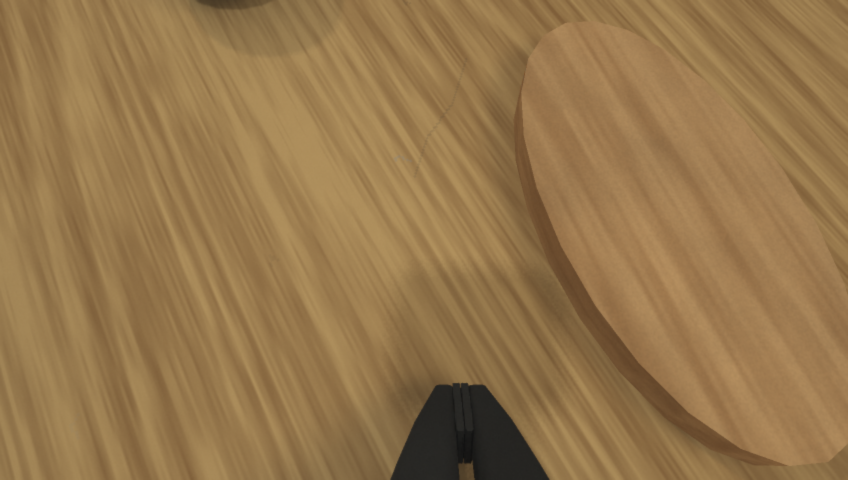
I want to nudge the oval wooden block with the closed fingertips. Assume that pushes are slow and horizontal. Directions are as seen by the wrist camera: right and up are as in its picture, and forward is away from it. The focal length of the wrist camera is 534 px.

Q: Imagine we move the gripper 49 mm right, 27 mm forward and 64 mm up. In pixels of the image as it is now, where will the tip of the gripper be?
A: [622, 151]

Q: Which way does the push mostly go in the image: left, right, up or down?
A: up

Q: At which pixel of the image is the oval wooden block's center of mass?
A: [664, 216]

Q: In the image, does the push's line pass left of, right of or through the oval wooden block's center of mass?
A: Left of it

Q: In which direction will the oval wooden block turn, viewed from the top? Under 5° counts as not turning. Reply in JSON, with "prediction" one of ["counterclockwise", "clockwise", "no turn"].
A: {"prediction": "clockwise"}

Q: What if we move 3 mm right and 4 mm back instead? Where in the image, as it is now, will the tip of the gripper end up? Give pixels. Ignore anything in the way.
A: [471, 404]

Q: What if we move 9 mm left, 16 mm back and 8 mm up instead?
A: [423, 381]
